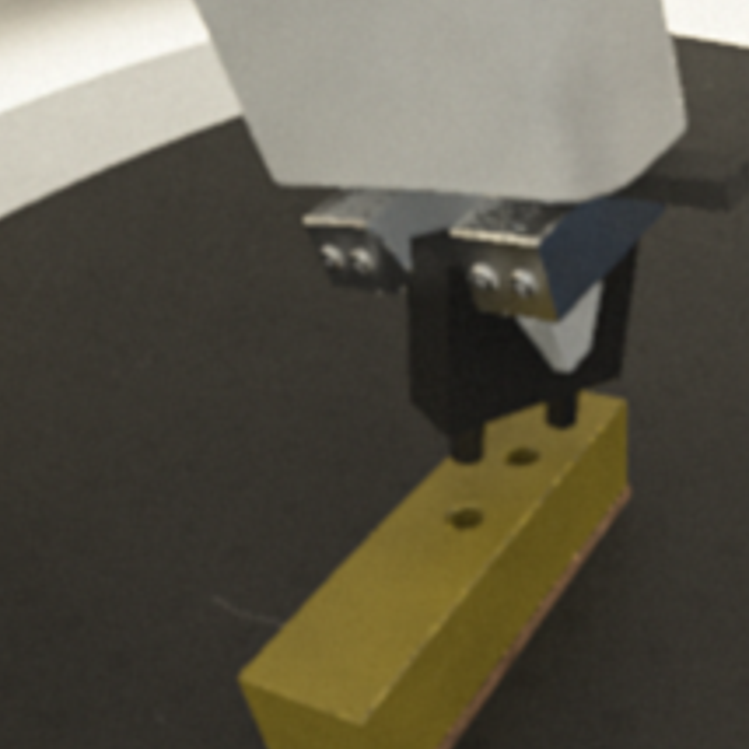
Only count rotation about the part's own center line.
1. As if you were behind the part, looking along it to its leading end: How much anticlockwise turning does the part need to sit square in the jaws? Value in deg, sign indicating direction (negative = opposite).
19.0
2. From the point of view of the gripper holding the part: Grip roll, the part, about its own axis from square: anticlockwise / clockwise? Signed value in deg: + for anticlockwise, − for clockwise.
-19.0
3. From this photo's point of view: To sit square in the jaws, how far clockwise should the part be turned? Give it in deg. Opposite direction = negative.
-19.0
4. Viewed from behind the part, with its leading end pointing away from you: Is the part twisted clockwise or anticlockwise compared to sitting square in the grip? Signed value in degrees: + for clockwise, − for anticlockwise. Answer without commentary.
19.0
